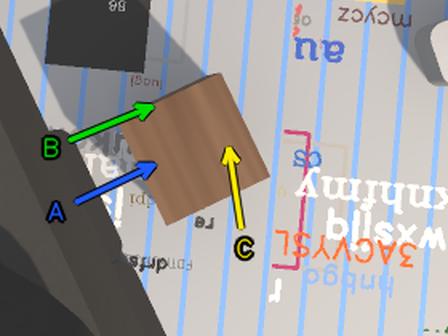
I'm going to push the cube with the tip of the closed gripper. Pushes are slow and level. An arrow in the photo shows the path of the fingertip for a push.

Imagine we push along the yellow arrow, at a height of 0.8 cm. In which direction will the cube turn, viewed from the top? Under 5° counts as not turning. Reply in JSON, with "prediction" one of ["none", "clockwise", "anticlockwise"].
{"prediction": "anticlockwise"}
